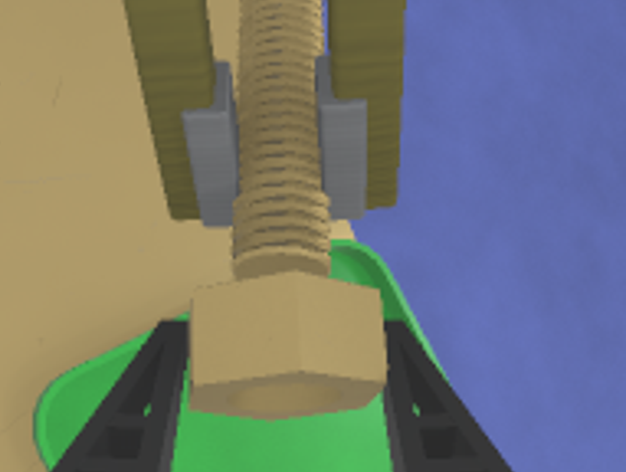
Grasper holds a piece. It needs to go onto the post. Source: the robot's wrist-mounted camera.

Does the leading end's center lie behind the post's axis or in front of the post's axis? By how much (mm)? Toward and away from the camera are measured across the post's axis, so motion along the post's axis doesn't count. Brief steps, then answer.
Leading end at [280, 306], post at [281, 272]
Gap along the axis ≈ 8.2 mm
Pushed straight on, it lands at [280, 255]
Its miss has a component of 17.6 px toward the viewer
Scale that way ≈ 2.69 px/mm
Offset = 17.6 / 2.69 = 6.5 mm
=> In front, 6.5 mm
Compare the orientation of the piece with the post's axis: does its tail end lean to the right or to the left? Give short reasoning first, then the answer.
Leading end at [280, 306]
10 mm back along its center line: [283, 373]
If it were straight, that would be at [279, 373]
The difference has a component of 3.4 px to the right
At about 7.29 px/mm, that's 3.4 / 7.29 = 0.5 mm
Its tail end leans asin(0.5 / 10) = 3° that way, so its leading end points to the left
=> Right
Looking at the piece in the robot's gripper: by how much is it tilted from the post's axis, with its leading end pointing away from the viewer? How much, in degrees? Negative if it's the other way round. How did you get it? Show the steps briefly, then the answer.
If it were straight, the piece would be seen about 69° from end-on
It's seen about 71° from end-on
Its tail end leans 71 - 69 = 2° away from the viewer, so its leading end points toward the viewer
=> -2
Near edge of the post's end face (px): [281, 253]
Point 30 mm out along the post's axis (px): [281, 464]
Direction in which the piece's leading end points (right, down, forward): [-0.05, -0.80, 0.60]
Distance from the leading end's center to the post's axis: 6.5 mm
